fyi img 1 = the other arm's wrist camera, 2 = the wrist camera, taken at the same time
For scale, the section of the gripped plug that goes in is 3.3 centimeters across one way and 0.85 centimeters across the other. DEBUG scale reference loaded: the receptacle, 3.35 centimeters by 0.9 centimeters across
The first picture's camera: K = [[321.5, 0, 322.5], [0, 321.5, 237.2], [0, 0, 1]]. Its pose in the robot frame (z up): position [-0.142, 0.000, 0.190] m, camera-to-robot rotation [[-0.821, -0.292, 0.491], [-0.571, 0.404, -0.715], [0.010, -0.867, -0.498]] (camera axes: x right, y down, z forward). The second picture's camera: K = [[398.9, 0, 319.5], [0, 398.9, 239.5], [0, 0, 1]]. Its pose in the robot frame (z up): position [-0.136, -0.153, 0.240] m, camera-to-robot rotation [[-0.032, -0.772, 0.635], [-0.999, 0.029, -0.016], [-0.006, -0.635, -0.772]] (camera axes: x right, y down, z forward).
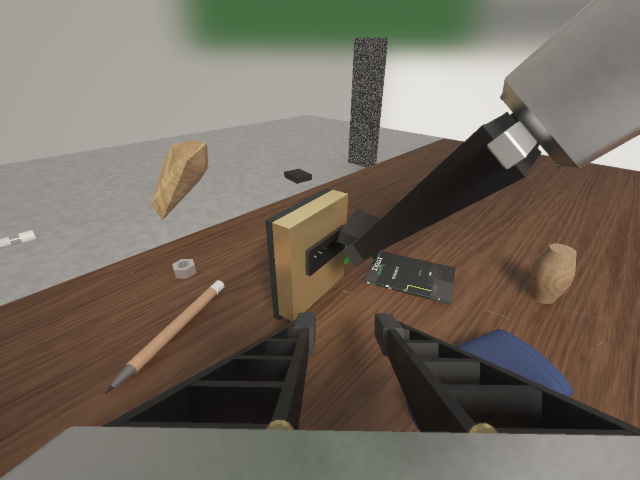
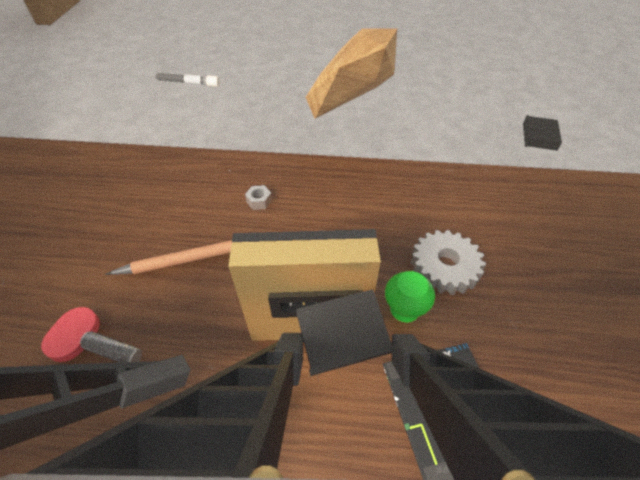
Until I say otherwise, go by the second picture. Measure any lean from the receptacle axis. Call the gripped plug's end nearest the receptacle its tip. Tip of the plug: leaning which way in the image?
Left

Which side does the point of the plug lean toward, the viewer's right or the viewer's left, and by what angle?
The viewer's left, 13°

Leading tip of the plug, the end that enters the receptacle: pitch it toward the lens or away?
Away

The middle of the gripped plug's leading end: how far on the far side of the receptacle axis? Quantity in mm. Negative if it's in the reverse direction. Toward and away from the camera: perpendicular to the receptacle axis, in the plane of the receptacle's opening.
-19

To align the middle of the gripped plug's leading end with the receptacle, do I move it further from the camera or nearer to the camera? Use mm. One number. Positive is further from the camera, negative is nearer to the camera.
+19

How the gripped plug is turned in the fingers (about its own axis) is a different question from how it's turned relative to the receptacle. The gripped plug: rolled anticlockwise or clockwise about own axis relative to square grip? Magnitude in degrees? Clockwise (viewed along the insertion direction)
3° clockwise
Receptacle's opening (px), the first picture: (328, 249)
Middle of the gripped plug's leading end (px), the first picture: (346, 223)
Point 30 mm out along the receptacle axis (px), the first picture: (368, 264)
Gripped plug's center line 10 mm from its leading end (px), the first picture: (361, 230)
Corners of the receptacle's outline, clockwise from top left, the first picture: (313, 255), (341, 234), (341, 245), (313, 267)
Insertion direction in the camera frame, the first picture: [-0.82, -0.29, 0.49]
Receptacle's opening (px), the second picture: (316, 306)
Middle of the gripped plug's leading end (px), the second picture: (334, 301)
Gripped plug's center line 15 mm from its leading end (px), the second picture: (344, 336)
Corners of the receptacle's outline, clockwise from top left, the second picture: (279, 303), (352, 300), (351, 310), (281, 312)
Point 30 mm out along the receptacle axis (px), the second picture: (318, 369)
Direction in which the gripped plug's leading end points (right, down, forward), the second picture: [-0.27, -0.88, 0.40]
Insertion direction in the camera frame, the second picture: [-0.03, -0.77, 0.63]
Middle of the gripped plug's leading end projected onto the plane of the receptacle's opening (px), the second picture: (333, 284)
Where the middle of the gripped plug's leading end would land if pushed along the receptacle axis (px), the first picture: (335, 220)

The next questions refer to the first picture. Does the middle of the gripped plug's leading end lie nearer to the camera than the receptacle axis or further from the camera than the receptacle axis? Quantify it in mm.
4 mm nearer

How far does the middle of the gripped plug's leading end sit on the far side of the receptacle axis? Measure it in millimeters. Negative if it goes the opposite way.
-4
